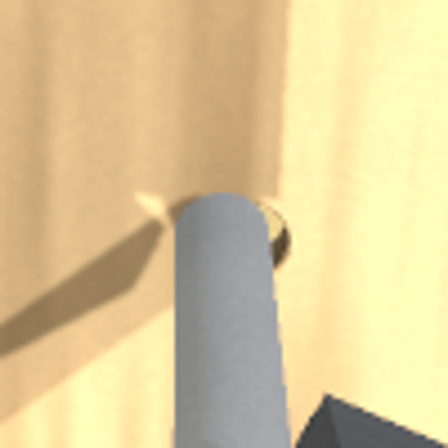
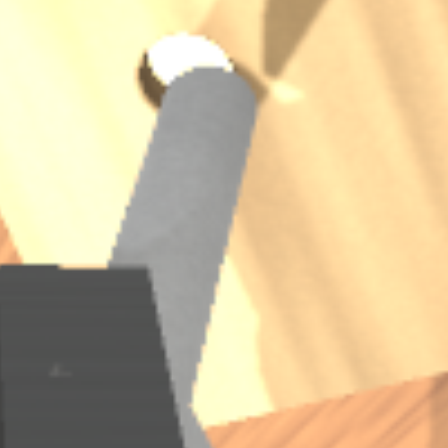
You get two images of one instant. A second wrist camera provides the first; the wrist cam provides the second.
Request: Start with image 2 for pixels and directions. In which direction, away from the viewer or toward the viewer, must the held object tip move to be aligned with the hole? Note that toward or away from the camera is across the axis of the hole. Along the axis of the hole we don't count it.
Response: toward
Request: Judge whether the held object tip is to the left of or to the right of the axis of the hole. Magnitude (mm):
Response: right, 2.5 mm
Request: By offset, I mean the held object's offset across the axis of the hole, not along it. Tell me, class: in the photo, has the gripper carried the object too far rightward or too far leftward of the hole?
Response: It has carried it too far rightward.
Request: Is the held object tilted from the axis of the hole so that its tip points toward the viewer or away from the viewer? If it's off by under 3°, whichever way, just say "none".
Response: none
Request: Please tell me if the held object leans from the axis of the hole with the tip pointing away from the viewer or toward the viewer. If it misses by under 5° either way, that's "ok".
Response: ok
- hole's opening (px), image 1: x=240, y=244
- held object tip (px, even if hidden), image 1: x=221, y=229
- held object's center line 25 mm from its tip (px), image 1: x=231, y=420
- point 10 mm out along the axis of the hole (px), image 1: x=242, y=315
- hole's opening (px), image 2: x=185, y=79
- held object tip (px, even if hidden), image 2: x=211, y=101
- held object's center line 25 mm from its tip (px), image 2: x=157, y=293
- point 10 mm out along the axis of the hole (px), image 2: x=165, y=141
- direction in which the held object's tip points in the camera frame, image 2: [0.13, -0.42, 0.90]
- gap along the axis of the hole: 1.1 mm
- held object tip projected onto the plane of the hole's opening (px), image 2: x=213, y=95
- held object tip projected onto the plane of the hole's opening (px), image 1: x=221, y=222
